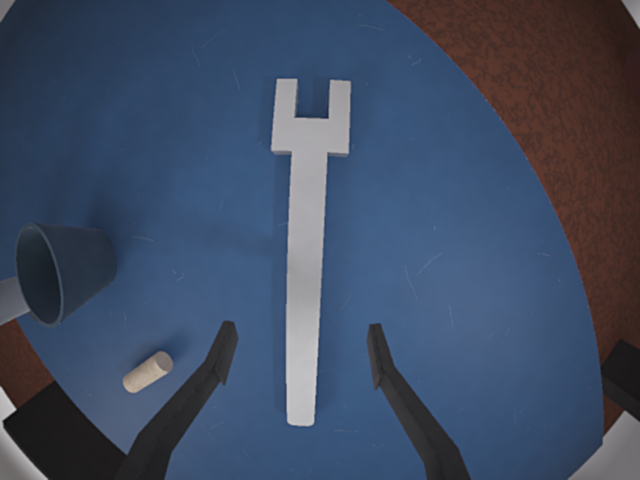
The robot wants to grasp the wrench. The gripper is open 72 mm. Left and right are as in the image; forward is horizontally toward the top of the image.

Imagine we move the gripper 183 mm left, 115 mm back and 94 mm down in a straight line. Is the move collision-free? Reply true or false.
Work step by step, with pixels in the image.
Path of the gripper's tip: (301, 333) to (154, 370)
Height above the table: 70 mm to -24 mm
After 127 mm, a finger hits the rod at (155, 361).
Answer: false
